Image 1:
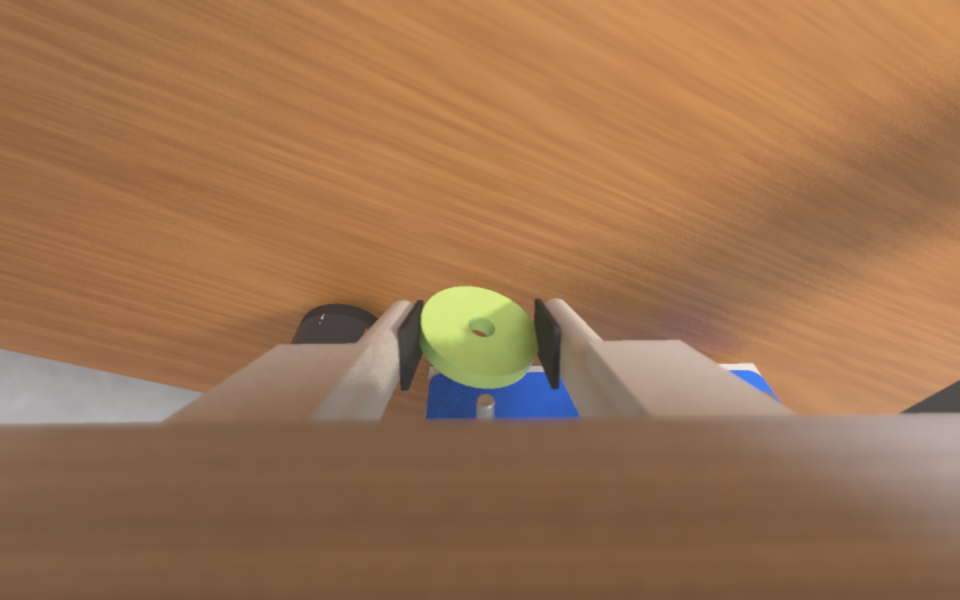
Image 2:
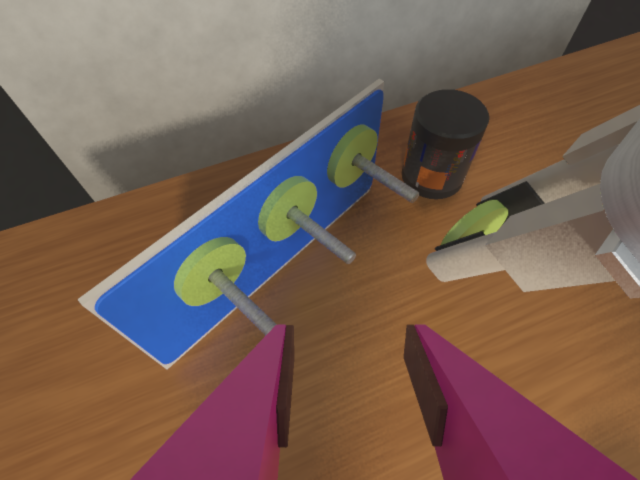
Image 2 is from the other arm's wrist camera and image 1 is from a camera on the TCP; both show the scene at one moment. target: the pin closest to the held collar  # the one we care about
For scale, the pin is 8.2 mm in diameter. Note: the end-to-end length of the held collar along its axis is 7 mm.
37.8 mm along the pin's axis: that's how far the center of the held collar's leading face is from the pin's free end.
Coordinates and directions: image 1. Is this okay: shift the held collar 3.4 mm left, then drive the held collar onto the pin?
No. That move goes the wrong way. Swing the held collar's back end 15° left, pivoting on its leading end. Shift the held collar 3.4 mm right. Then slide it straight on.
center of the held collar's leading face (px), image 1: (476, 339)
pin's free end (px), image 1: (485, 400)
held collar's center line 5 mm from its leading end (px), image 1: (480, 330)
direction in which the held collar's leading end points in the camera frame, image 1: [-0.26, 0.73, 0.63]
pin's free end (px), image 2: (415, 198)
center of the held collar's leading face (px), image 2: (469, 227)
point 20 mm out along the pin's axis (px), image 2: (441, 215)
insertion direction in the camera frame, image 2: [-0.72, -0.58, 0.38]
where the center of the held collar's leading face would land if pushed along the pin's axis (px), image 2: (419, 195)
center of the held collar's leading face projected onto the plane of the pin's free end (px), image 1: (477, 400)
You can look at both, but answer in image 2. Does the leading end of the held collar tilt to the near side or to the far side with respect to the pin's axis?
far side
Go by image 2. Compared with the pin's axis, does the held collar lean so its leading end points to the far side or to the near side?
far side
